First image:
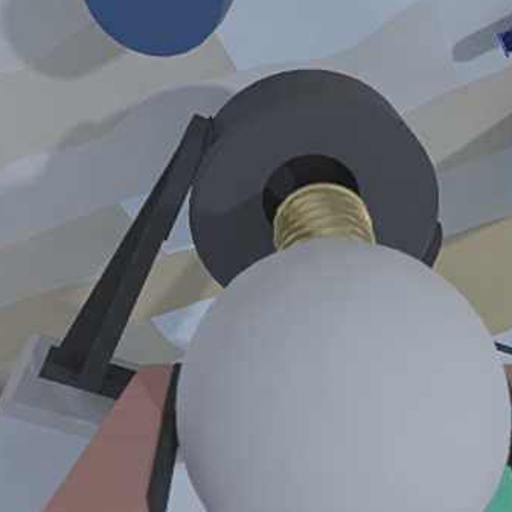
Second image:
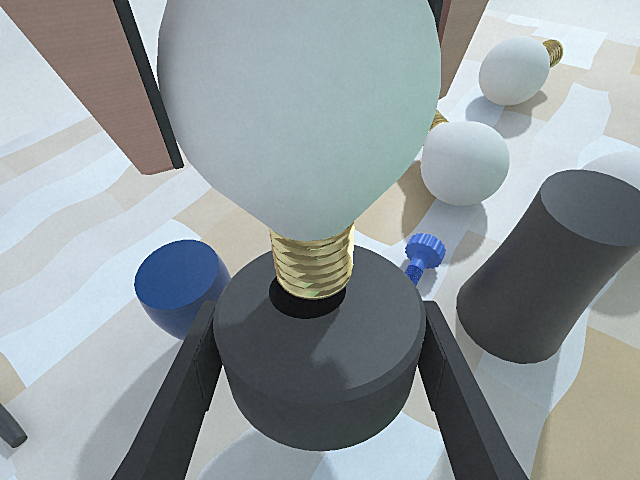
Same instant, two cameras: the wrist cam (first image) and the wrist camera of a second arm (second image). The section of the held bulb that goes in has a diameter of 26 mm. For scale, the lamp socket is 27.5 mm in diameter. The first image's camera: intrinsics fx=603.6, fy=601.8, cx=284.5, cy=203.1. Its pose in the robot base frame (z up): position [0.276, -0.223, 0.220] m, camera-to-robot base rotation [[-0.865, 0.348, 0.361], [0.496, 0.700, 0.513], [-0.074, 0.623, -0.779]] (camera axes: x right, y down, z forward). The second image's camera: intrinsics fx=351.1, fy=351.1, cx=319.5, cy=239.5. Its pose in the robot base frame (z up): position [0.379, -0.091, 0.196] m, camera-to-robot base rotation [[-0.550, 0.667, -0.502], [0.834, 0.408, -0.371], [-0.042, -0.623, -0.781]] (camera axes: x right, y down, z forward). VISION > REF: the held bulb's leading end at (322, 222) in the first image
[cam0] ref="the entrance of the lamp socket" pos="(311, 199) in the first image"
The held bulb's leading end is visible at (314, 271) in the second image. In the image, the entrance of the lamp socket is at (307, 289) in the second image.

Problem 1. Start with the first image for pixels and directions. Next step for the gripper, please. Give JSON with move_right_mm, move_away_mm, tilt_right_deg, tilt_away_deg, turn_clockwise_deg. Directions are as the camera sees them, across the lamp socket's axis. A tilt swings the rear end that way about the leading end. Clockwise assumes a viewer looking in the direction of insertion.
{"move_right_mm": -1.5, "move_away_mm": -2.7, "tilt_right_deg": 5, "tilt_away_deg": -4, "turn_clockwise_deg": 0}
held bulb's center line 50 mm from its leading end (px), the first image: (335, 360)
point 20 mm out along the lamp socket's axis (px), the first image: (319, 234)
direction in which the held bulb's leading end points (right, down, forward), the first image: [0.00, -0.52, 0.86]
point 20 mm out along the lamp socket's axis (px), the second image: (304, 244)
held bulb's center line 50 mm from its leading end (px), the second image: (304, 131)
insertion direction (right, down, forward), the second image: [0.02, 0.80, 0.60]
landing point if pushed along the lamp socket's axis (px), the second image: (315, 291)
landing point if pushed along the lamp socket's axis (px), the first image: (318, 206)

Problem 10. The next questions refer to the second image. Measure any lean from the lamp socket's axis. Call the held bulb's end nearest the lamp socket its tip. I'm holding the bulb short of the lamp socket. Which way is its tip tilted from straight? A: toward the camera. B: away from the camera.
B

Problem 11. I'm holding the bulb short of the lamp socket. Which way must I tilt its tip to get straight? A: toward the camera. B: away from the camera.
A
